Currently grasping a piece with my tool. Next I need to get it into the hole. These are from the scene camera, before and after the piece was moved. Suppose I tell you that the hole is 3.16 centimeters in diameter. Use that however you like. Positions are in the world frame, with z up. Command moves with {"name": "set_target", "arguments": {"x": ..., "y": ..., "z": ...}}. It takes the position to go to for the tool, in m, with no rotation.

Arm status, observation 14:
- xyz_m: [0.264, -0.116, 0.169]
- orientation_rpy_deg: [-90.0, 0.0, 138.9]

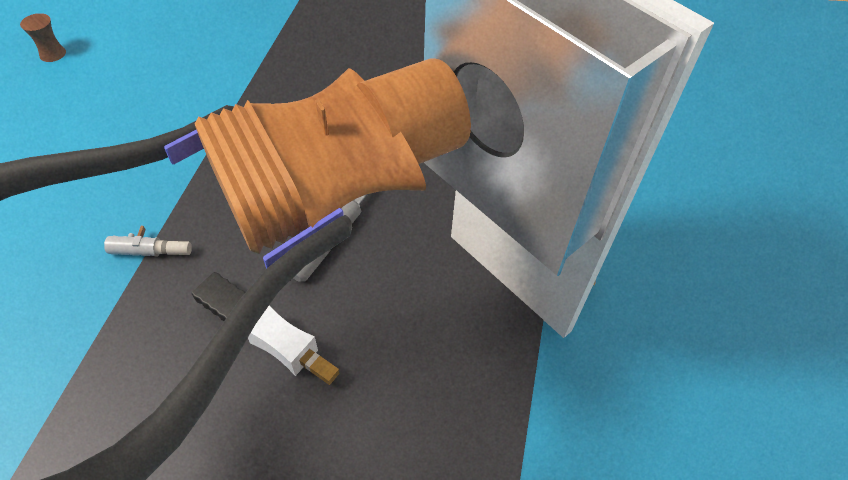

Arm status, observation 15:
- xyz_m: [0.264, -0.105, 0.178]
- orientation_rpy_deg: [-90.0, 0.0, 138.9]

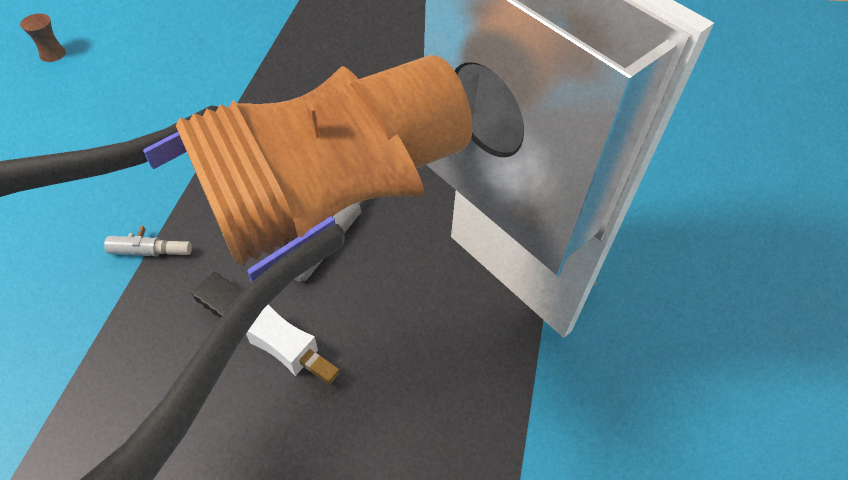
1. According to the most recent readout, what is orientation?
[-90.0, 0.0, 138.9]

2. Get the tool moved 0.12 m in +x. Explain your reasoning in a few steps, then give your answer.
Now at [0.264, -0.105, 0.178]
Move by [0.120, 0.000, 0.000]
x: 0.264 + 0.120 = 0.384
y: -0.105 + 0.000 = -0.105
z: 0.178 + 0.000 = 0.178
Answer: {"name": "set_target", "arguments": {"x": 0.384, "y": -0.105, "z": 0.178}}
